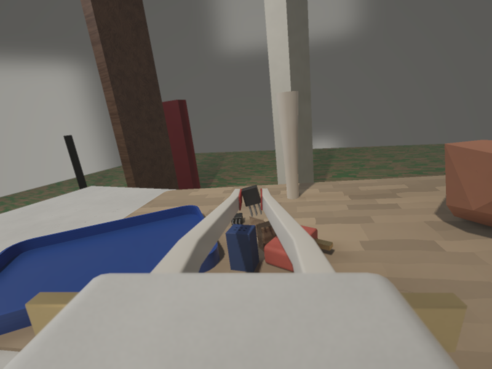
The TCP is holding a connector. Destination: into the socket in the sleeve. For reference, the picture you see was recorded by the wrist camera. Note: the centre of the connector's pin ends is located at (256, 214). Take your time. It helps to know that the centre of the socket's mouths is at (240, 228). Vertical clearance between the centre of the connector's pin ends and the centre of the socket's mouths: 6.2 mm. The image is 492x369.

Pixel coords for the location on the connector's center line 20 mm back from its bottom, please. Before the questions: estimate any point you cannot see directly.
(249, 189)

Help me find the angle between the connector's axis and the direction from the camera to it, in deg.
73 degrees

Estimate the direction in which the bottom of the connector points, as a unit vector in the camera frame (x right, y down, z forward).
[0.28, 0.95, 0.17]

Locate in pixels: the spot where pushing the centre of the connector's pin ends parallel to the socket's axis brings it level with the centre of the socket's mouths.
(257, 222)

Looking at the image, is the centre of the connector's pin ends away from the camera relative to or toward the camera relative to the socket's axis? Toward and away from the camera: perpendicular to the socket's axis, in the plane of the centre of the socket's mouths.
Away

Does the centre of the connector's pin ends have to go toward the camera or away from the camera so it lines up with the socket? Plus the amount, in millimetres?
Toward, 7.7 mm

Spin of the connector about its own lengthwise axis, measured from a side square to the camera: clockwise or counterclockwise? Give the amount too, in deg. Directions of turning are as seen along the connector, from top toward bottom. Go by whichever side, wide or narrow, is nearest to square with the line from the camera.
Can't tell exactly from this view: probably between 43 degrees clockwise and 0 degrees. A closer look or another angle would help.

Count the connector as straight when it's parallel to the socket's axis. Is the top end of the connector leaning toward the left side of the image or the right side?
Left side

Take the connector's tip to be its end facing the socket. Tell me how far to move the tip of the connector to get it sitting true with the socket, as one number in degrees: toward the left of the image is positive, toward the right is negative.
10°

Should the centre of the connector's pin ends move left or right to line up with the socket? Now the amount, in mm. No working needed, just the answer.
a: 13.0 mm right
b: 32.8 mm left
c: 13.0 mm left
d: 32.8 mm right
c

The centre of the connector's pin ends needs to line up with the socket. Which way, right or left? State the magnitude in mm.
Left, 13.0 mm

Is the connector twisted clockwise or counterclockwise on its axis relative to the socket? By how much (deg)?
Can't tell exactly from this view: probably between 21 degrees clockwise and 23 degrees counterclockwise. A closer look or another angle would help.

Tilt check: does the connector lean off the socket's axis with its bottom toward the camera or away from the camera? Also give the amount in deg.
Toward, 6 degrees
